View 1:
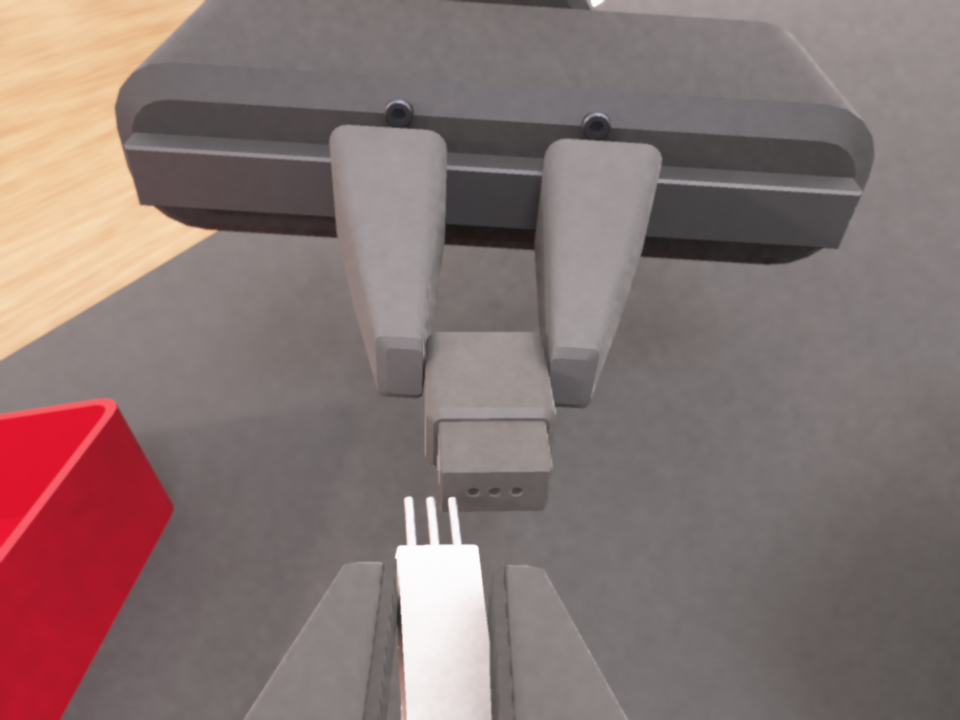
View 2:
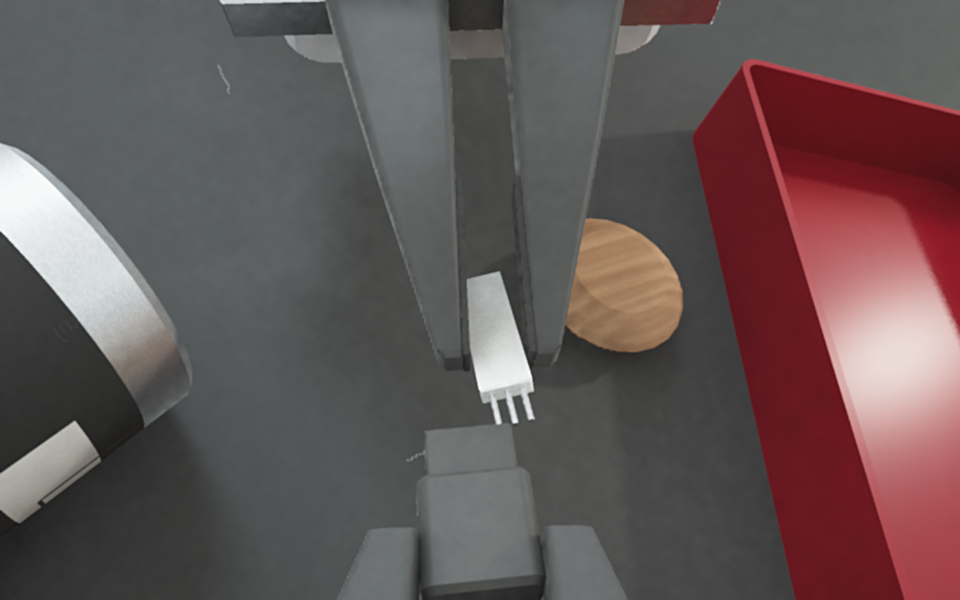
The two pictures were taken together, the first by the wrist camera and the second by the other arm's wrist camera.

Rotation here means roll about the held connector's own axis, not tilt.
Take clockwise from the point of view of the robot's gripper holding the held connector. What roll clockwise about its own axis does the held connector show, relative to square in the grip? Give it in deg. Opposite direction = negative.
+9

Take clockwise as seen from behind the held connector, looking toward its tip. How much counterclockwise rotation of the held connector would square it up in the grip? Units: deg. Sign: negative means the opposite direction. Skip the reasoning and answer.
+9

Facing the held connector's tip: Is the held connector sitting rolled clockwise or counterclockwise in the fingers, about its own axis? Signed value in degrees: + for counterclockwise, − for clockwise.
+9
